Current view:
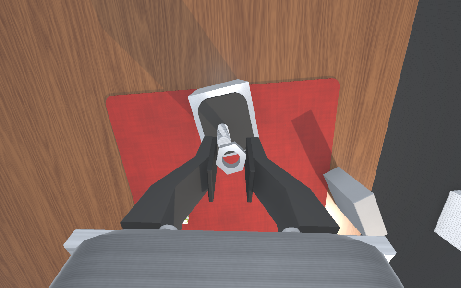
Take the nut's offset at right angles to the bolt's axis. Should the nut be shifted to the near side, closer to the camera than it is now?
Yes
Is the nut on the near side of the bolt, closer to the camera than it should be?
No
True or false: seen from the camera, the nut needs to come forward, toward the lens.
True
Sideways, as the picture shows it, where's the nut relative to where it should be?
Too far right
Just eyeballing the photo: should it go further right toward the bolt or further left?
It should go further left.
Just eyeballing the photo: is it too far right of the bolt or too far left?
It's too far right.
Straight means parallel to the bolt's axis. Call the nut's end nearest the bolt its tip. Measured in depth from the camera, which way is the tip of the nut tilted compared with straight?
Away from the camera
